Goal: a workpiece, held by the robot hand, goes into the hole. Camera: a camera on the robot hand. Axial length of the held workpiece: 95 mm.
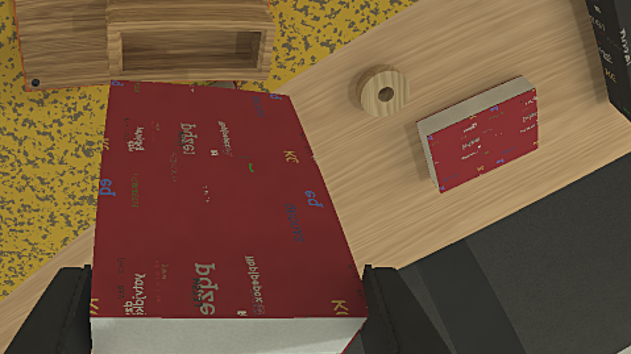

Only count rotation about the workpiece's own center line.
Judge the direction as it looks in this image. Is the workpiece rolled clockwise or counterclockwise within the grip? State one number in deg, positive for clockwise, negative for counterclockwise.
11.1
